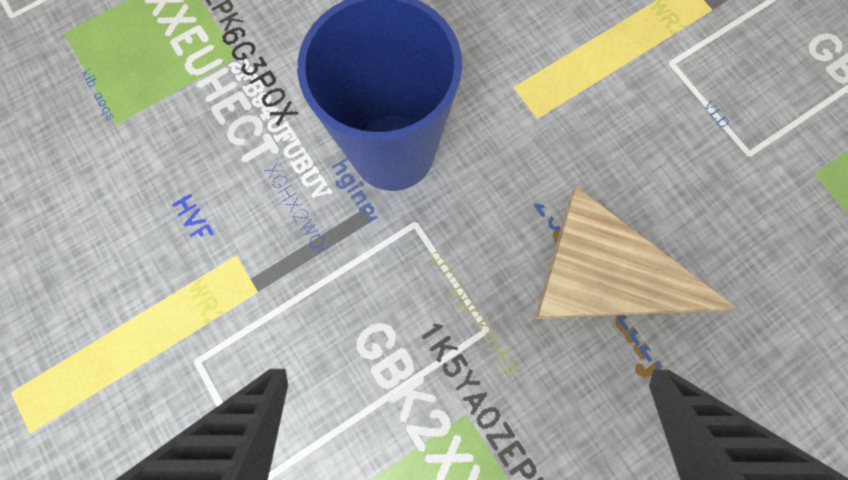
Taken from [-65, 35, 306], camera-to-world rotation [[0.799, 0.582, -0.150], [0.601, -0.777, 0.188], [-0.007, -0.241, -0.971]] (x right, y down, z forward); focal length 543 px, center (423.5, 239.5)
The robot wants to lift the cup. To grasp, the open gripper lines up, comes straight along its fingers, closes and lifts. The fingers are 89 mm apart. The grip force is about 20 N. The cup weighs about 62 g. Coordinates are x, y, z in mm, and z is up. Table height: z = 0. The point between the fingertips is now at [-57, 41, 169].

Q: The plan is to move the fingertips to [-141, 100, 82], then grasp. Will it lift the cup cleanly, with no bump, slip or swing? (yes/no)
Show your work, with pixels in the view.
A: Open fingertips: [278, 148] and [478, 148]
Their height above the table: 82 mm
Way in: clear.
The fingers overlap it by 4 mm from their tips.
They meet a corner or a slope.
That's too steep for friction to hold.
Answer: no
